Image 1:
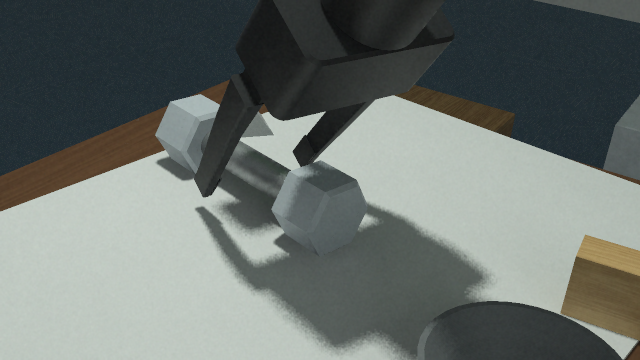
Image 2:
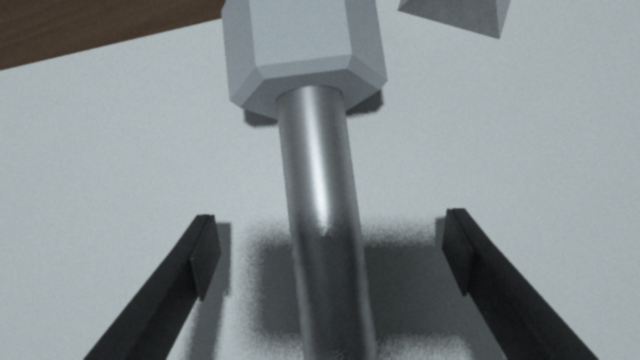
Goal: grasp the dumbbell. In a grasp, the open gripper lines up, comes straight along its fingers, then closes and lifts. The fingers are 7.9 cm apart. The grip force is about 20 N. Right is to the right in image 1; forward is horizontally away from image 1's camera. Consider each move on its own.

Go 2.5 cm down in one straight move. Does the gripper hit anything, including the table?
Yes.

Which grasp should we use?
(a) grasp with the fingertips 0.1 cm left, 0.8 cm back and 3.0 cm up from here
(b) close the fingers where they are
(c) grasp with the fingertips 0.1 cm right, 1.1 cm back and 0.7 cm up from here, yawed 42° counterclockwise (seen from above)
(b)

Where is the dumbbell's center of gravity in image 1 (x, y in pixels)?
(254, 168)

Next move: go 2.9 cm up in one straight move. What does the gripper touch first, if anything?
Nothing
